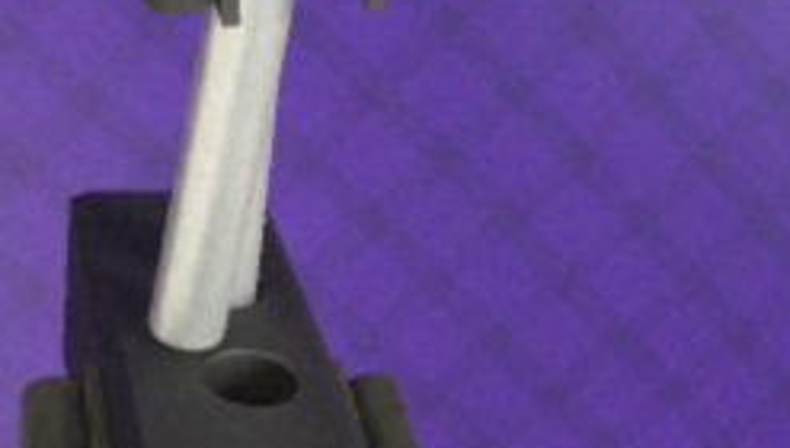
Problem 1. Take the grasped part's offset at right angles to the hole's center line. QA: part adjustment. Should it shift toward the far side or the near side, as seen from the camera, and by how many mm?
Near side, 5.0 mm
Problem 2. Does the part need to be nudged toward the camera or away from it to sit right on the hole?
Toward it
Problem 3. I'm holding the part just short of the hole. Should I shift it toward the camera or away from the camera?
I should shift it toward the camera.
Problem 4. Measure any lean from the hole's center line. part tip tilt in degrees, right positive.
-5
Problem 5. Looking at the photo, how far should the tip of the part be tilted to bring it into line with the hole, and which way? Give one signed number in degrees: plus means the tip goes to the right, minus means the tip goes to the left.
5°
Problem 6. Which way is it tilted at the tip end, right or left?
left
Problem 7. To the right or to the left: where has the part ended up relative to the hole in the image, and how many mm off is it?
To the left, 6.2 mm
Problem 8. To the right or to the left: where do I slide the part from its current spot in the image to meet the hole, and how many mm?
To the right, 6.2 mm
